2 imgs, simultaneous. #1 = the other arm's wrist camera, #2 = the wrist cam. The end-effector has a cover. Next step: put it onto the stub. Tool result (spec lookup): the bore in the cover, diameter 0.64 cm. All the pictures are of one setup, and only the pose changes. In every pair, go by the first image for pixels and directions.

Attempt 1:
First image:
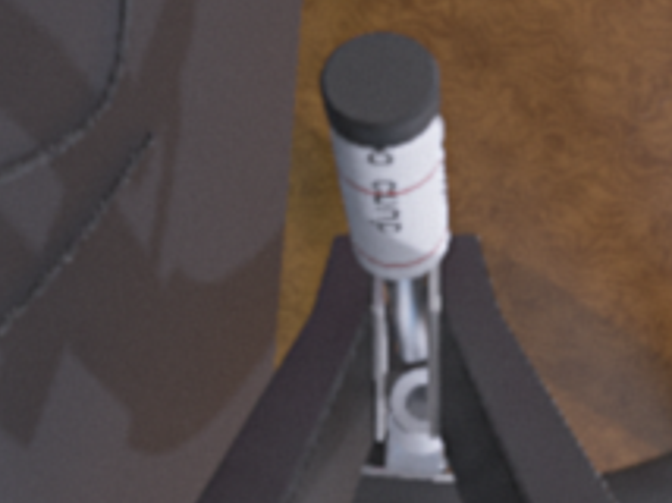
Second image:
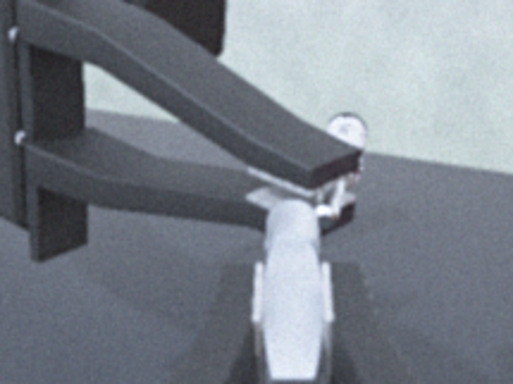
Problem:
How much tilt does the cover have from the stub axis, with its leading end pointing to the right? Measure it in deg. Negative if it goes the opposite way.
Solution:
4
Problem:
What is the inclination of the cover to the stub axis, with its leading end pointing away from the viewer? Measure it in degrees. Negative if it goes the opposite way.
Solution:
-8
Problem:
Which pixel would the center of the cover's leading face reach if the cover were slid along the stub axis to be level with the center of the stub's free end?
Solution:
(422, 387)
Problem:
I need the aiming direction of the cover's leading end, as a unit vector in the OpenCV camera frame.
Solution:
[0.03, -0.37, -0.93]
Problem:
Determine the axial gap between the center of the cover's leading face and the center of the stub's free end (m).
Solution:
0.007

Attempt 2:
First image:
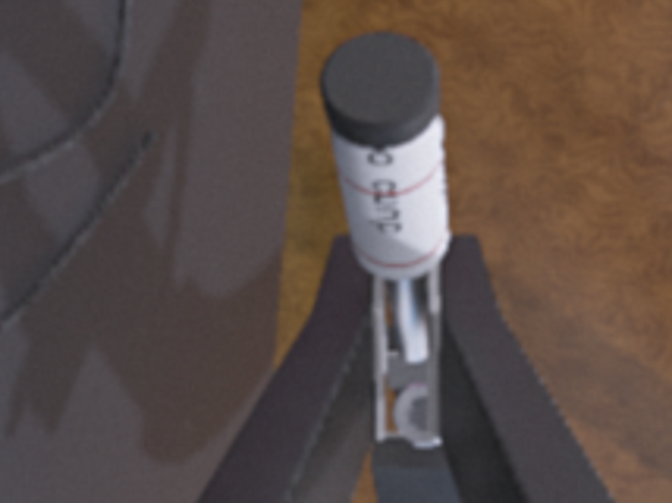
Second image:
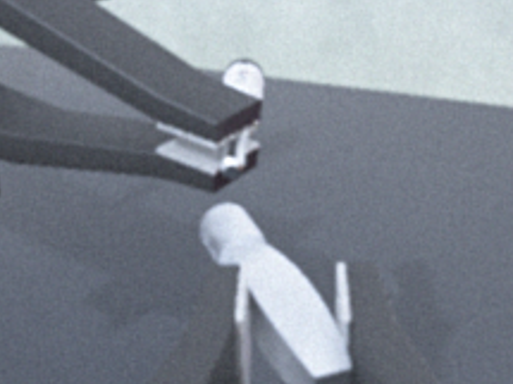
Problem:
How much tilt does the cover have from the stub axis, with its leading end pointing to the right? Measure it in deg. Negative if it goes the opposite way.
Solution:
-4
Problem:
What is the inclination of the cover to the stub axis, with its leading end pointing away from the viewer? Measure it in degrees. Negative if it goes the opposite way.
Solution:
-21
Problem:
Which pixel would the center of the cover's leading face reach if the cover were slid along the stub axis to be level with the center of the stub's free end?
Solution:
(415, 347)
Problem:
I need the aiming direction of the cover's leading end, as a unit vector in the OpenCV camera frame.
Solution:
[-0.08, -0.15, -0.99]
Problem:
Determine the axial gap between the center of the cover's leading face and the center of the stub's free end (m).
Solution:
0.032

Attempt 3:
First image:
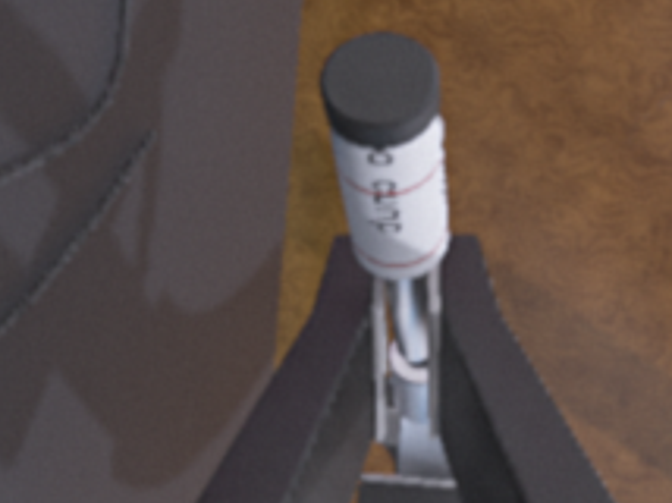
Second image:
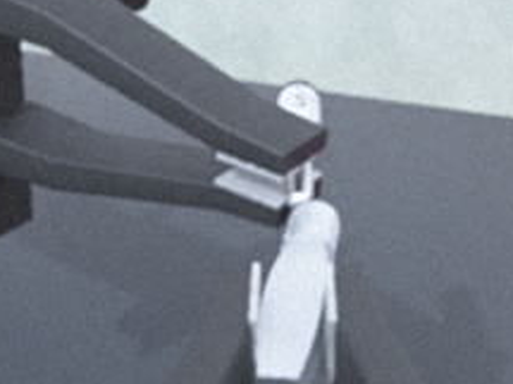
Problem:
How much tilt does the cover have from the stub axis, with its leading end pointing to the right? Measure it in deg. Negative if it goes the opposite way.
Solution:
1
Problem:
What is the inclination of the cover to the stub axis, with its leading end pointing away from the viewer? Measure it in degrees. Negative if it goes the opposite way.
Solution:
7
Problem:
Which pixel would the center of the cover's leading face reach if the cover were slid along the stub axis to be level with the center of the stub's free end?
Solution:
(419, 330)
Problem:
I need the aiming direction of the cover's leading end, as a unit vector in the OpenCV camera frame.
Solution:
[-0.05, -0.59, -0.80]
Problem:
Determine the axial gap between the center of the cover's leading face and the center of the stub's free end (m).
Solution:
0.010

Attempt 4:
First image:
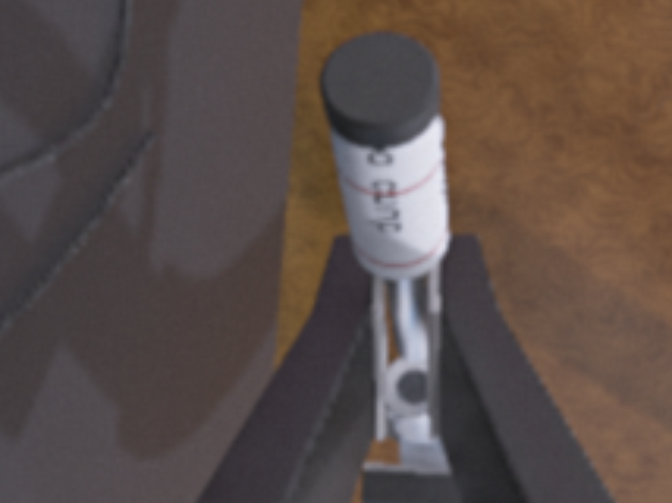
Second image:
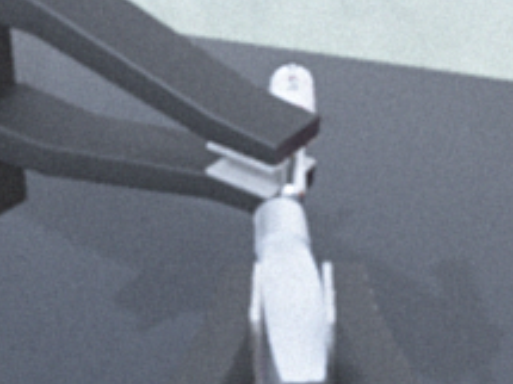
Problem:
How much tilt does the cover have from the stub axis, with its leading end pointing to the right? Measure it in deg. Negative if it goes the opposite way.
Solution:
-3
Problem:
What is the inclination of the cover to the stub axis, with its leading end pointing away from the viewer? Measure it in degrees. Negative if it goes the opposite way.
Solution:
-4
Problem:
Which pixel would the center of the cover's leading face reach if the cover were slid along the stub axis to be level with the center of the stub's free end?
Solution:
(411, 365)
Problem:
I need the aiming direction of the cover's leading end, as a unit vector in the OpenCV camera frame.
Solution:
[-0.10, -0.43, -0.90]
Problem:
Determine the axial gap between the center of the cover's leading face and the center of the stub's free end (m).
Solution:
0.010

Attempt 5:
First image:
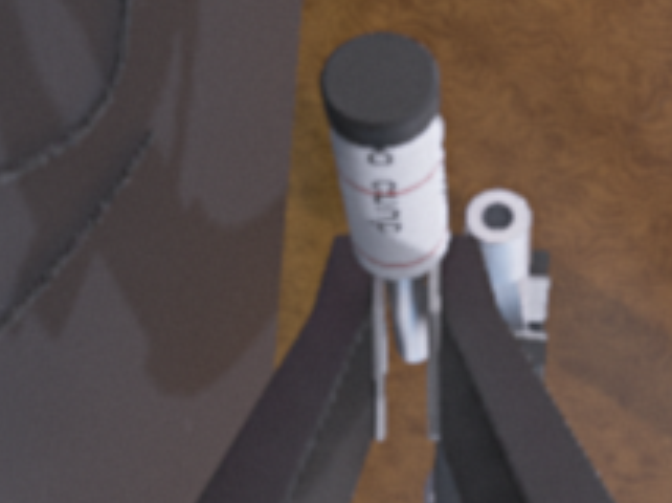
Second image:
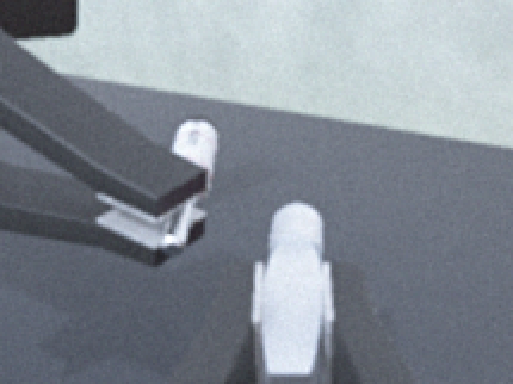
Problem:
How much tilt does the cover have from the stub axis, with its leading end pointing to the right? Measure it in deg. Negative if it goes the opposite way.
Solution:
-2
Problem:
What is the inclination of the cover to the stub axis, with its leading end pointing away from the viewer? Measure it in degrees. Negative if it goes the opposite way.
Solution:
2
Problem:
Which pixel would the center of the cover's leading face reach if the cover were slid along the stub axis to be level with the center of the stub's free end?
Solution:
(498, 189)
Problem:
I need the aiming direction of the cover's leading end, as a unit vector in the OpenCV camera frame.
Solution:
[-0.09, -0.52, -0.85]
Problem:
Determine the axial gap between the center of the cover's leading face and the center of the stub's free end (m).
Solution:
0.010

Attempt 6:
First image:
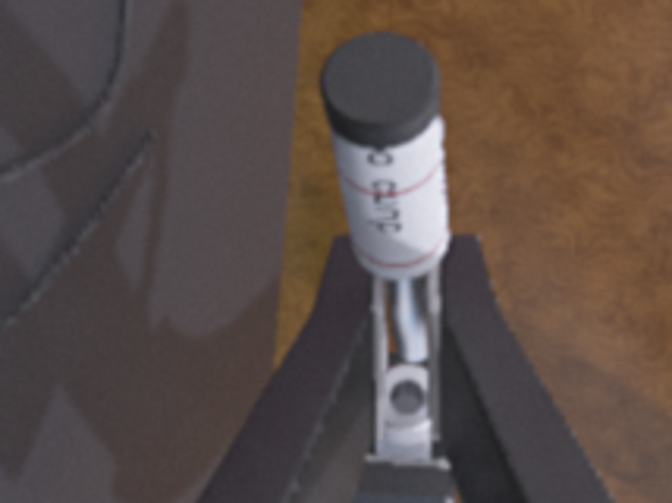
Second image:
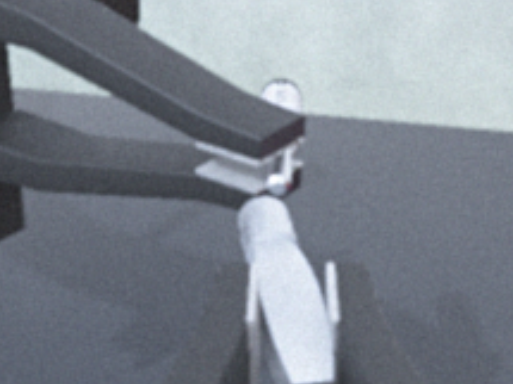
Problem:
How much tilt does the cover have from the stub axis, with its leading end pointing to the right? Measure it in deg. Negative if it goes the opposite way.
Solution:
3
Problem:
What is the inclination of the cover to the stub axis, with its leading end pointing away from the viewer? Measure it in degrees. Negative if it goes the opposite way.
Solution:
-10
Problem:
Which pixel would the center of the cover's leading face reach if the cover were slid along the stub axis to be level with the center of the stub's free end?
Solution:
(402, 365)
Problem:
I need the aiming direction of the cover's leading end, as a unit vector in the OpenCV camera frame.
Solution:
[0.02, -0.34, -0.94]
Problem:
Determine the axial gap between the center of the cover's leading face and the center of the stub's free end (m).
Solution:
0.014
